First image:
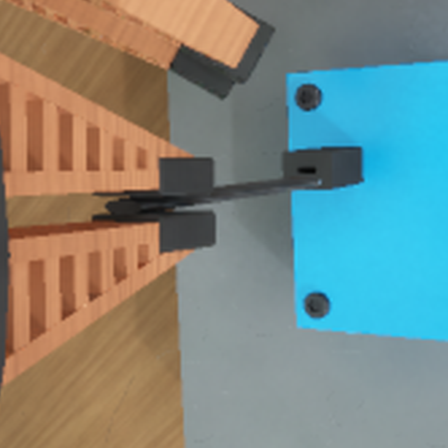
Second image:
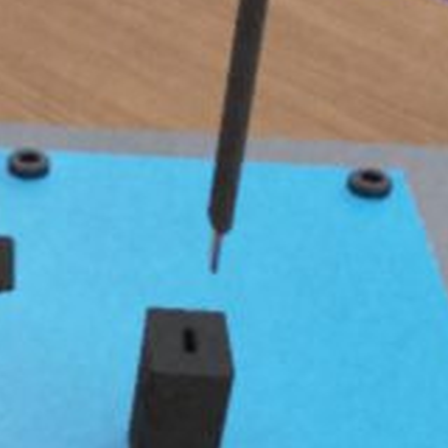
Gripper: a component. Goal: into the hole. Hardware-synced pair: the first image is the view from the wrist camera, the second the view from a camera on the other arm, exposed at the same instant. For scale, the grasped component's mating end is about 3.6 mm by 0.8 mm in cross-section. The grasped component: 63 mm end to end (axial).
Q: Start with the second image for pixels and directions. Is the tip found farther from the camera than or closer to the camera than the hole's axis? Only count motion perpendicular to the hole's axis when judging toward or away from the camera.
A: farther
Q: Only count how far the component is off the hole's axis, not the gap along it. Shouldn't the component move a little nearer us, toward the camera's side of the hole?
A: Yes
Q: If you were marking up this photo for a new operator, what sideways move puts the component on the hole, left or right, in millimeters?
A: Left, 0.9 mm
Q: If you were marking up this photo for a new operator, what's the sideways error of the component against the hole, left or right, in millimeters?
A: Right, 0.9 mm
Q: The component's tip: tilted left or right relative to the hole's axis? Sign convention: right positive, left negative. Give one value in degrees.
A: +1
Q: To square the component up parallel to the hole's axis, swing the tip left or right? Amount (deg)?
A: 1 deg left
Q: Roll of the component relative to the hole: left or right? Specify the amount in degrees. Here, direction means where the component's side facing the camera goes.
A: Hard to tell from this view: probably between 16 deg left and 14 deg right. I'd look again from closer, or from another side.
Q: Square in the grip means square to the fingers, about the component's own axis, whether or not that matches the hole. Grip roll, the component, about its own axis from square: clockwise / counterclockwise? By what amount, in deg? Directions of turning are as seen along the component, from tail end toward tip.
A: Can't tell exactly from this view: probably between 13 deg clockwise and 17 deg counterclockwise. I'd look again from closer, or from another side.
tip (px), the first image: [313, 181]
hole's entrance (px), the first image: [306, 170]
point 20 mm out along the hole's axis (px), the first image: [260, 177]
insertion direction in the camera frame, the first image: [0.57, -0.07, 0.82]
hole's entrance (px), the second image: [189, 340]
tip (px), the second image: [213, 263]
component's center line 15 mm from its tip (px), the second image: [234, 124]
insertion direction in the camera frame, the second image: [-0.02, 0.79, 0.61]
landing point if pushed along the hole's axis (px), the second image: [203, 316]
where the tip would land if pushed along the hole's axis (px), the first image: [326, 178]
